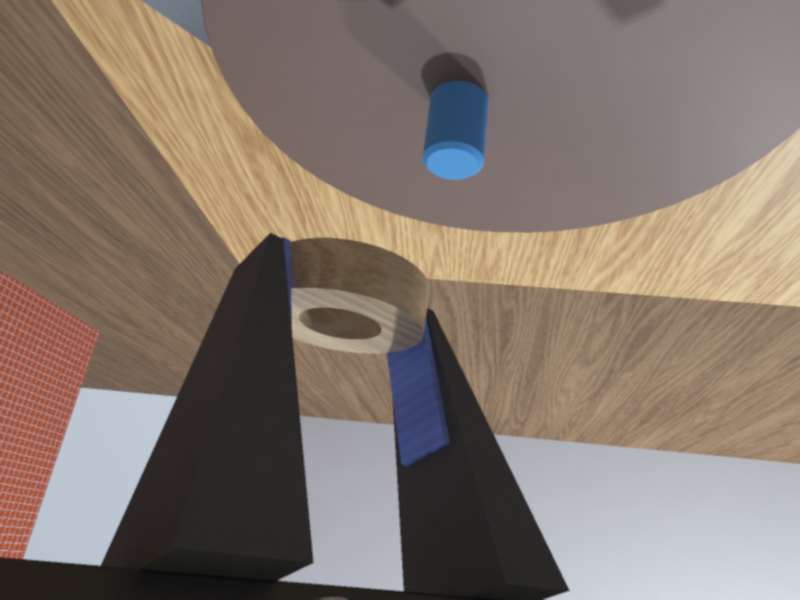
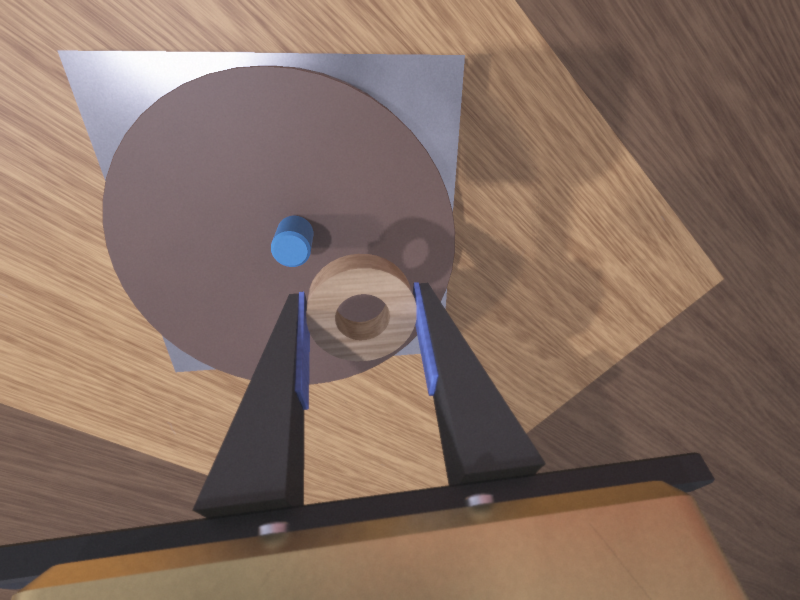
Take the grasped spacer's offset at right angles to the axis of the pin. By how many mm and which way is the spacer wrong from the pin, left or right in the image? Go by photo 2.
23.3 mm right
